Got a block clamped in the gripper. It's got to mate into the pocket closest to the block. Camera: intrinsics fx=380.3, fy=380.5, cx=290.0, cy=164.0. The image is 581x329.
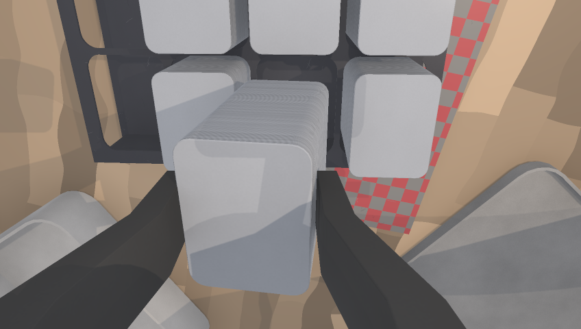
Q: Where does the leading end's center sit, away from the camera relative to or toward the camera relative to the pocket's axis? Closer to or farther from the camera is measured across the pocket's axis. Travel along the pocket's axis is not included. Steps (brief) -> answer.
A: Leading end at (285, 135), pocket at (296, 107)
Gap along the axis ≈ 47.2 mm
Pushed straight in, it lands at (289, 110)
Its miss has a component of 3.6 px away from the camera
Scale that way ≈ 1.52 px/mm
Offset = 3.6 / 1.52 = 2.4 mm
So: away
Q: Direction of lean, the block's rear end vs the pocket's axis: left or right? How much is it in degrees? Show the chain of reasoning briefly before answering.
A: Leading end at (285, 135)
50 mm back along its center line: (265, 178)
If it were straight, that would be at (277, 178)
The difference has a component of 11.6 px left
At about 2.45 px/mm, that's 11.6 / 2.45 = 4.7 mm
Its rear end leans asin(4.7 / 50) = 5° that way, so its leading end points right
So: left, 5°
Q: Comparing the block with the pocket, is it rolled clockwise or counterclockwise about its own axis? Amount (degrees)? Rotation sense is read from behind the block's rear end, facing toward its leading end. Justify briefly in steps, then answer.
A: Across its leading end, its midline runs from (244, 133) to (327, 137)
Matched to the pocket, that would run from (244, 133) to (327, 137)
So it's rolled about 0°
So: 0°
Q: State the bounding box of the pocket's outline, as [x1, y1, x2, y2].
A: [255, 55, 338, 154]
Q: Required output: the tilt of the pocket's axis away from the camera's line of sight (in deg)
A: 16°
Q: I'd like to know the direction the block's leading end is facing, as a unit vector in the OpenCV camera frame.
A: [0.15, -0.42, 0.90]
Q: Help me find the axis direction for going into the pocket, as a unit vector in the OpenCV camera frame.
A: [0.05, -0.41, 0.91]
